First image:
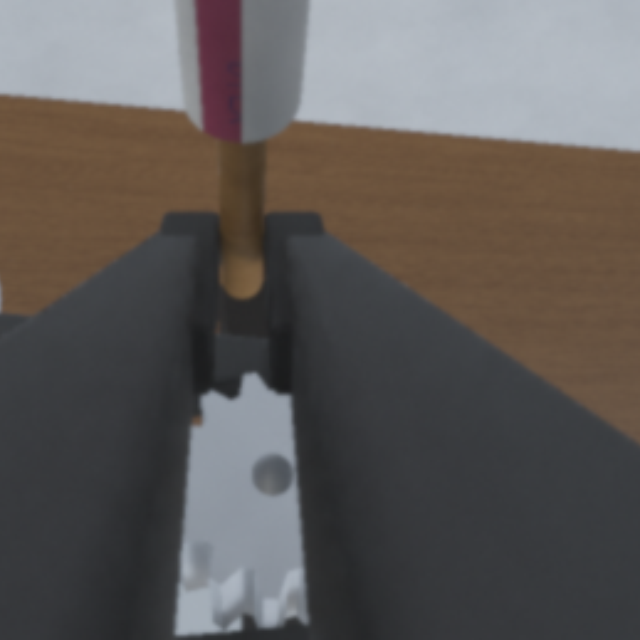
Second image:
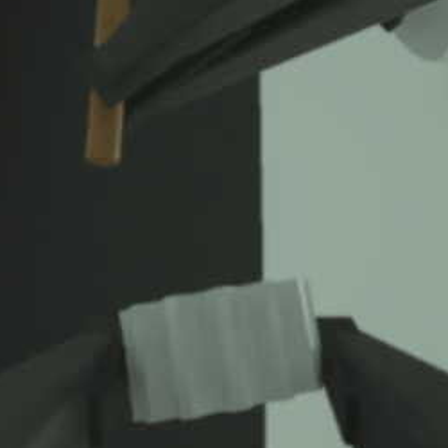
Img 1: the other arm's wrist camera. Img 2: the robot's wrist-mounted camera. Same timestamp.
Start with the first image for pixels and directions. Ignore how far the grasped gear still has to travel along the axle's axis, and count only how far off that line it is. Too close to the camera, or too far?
Too close.
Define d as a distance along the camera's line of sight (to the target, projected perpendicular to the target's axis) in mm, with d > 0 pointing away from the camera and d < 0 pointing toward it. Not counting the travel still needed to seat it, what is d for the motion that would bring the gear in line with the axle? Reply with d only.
20.7
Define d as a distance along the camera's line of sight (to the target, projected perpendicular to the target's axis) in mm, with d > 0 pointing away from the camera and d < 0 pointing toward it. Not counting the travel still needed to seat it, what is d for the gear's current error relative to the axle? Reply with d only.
-20.7
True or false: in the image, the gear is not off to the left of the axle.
True
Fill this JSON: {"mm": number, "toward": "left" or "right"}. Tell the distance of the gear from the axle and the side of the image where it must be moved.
{"mm": 5.8, "toward": "left"}
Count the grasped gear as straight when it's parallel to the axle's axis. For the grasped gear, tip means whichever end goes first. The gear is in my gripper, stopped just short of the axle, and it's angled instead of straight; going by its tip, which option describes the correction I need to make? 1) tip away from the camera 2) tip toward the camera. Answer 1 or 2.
2
